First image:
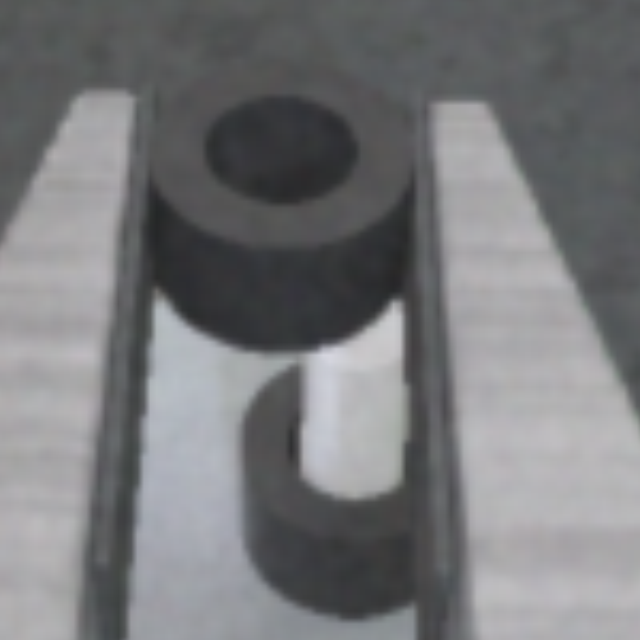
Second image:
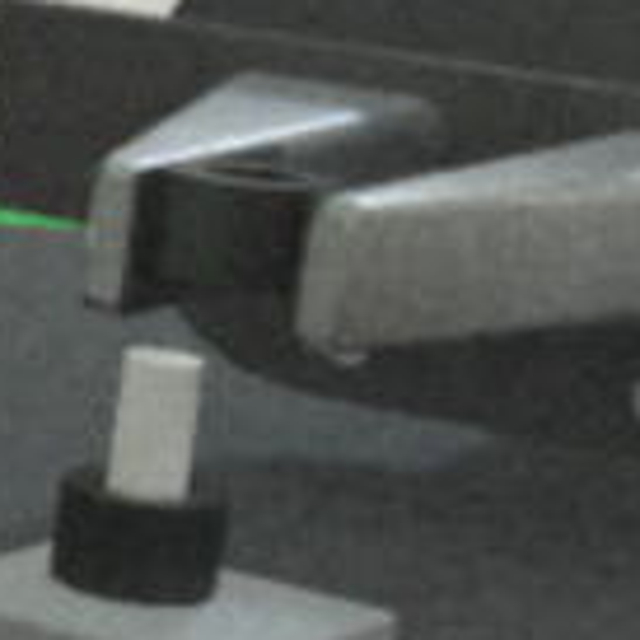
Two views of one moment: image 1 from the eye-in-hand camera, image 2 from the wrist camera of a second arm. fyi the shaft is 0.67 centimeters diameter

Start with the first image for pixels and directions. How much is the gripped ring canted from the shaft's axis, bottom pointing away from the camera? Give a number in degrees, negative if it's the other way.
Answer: 0

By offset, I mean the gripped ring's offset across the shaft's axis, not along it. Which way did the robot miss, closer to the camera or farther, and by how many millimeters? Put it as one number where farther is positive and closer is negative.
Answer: -1.5 mm

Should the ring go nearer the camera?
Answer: No

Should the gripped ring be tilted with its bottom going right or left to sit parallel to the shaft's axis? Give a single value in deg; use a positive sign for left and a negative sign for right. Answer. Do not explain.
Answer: -1

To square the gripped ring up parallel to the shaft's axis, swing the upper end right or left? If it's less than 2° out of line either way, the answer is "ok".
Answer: ok

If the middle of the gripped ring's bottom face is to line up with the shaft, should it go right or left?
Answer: Right

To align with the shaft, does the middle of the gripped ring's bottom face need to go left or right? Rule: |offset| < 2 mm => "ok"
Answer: Right

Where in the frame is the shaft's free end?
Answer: (358, 326)

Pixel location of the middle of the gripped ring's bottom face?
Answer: (279, 258)

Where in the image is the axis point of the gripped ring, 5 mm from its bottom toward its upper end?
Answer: (280, 198)

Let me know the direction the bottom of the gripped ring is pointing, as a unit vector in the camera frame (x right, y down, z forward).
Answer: [-0.01, 0.78, 0.62]

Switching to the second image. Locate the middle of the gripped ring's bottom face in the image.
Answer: (236, 279)

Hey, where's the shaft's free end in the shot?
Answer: (164, 357)

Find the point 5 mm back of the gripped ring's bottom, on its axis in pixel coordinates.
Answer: (244, 221)

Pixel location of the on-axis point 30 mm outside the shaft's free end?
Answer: (215, 8)

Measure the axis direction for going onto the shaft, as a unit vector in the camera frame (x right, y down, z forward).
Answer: [-0.11, 0.95, 0.28]

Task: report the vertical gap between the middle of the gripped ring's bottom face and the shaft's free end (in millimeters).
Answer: 7.6

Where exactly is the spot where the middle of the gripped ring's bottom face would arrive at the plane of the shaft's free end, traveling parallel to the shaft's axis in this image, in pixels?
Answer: (223, 366)

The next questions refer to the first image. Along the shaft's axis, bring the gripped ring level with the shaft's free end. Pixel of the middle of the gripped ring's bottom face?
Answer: (278, 343)
